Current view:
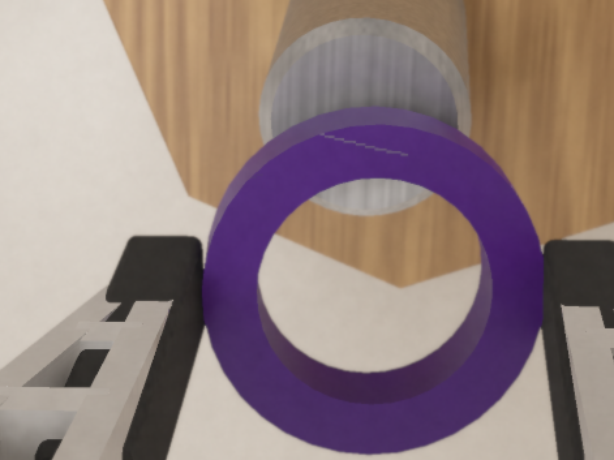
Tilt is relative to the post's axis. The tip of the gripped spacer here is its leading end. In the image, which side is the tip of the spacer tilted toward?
Left

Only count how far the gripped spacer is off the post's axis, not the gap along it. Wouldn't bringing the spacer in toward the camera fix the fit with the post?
Yes

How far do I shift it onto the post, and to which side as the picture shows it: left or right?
1.8 mm to the left

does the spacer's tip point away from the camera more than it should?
yes

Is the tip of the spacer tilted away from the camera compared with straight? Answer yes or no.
yes

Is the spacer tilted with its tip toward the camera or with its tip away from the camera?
It's tilted 9.1° with its tip away from the camera.
